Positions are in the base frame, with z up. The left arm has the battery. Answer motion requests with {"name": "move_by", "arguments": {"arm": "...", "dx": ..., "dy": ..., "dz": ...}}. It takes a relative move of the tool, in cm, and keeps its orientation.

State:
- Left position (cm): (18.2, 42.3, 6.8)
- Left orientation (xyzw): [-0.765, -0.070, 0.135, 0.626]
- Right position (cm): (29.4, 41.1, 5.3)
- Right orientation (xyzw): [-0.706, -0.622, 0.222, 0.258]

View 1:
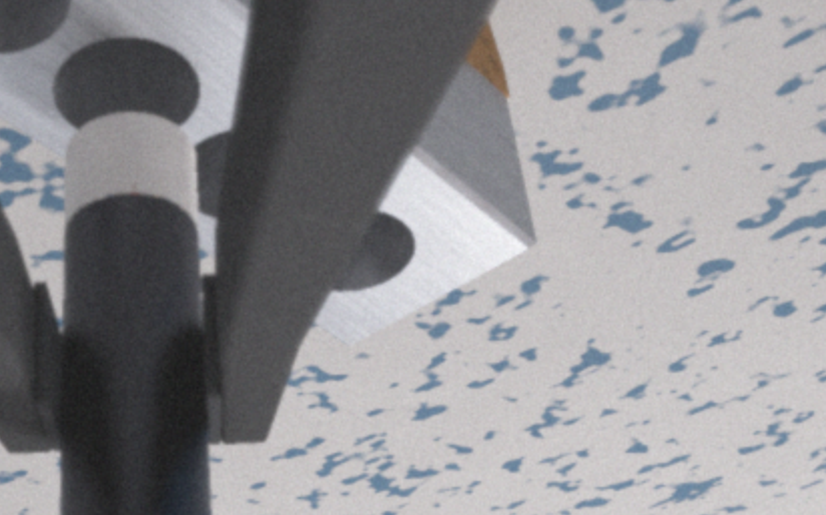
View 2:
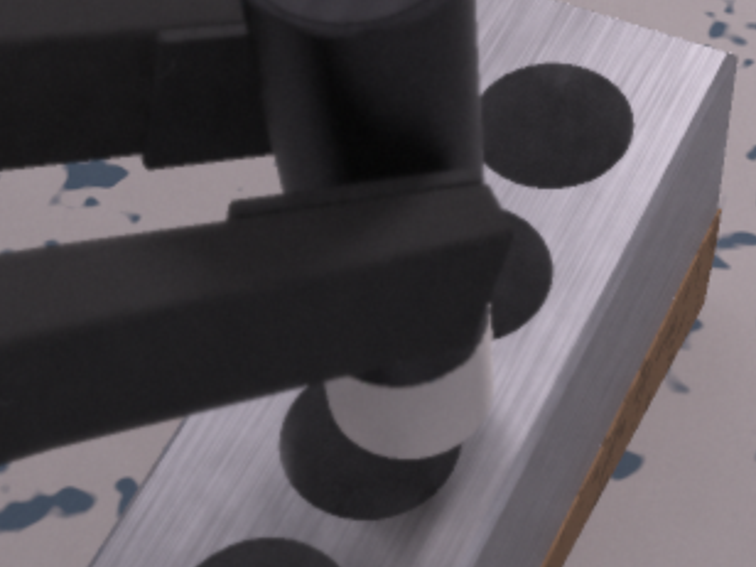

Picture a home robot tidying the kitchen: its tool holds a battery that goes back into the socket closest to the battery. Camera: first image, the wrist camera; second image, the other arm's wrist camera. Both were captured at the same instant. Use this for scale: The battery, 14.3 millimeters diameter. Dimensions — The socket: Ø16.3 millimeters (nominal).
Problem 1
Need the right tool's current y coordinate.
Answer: 41.1 cm

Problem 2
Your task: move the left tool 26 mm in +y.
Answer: {"name": "move_by", "arguments": {"arm": "left", "dx": 0.0, "dy": 2.6, "dz": 0.0}}
